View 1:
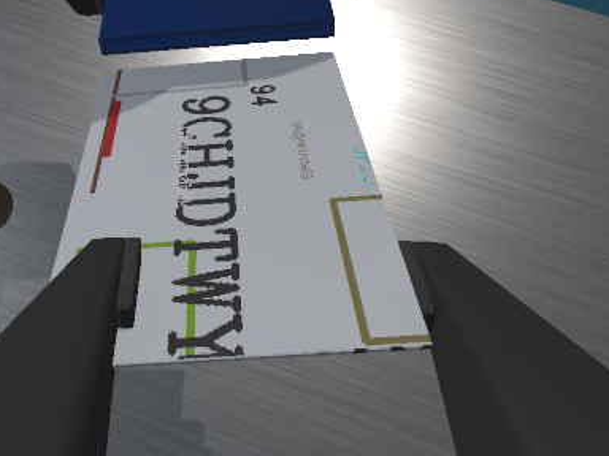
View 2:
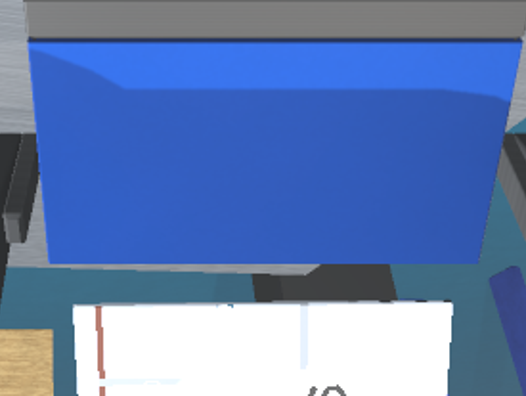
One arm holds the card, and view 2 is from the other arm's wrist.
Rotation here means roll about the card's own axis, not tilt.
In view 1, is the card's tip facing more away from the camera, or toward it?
away
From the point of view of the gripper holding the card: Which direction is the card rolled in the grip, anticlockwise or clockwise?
anticlockwise
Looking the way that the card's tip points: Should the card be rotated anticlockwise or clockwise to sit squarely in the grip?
clockwise
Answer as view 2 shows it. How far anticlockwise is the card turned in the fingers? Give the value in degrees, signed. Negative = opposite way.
-6
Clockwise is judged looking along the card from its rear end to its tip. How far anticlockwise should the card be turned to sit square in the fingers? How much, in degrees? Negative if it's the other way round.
-6
